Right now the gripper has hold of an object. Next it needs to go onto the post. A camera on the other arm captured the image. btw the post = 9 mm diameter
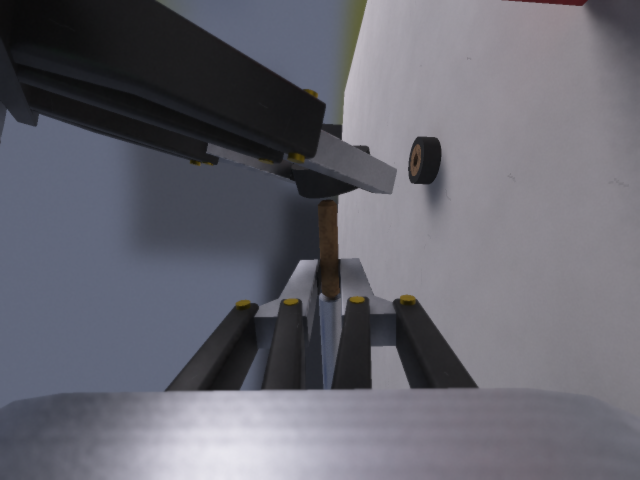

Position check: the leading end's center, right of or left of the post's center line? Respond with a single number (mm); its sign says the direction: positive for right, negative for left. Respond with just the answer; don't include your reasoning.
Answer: +4.3
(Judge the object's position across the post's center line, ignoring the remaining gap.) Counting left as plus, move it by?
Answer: 4.3 mm
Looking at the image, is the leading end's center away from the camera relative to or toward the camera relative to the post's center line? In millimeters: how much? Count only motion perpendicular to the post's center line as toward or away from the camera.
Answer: Can't tell exactly from this view: probably between 5.0 mm toward and 6.0 mm away. A closer look or another angle would help.
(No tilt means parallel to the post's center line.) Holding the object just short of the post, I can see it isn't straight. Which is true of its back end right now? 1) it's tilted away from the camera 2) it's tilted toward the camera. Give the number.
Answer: 2
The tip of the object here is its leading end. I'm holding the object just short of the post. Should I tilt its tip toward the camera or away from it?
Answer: Toward the camera.
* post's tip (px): [327, 200]
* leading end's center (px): [335, 184]
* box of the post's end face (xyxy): [321, 199, 332, 201]
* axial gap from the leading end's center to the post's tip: 6.9 mm
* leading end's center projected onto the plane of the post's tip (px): [336, 199]
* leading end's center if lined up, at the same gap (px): [326, 185]
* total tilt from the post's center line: 14°
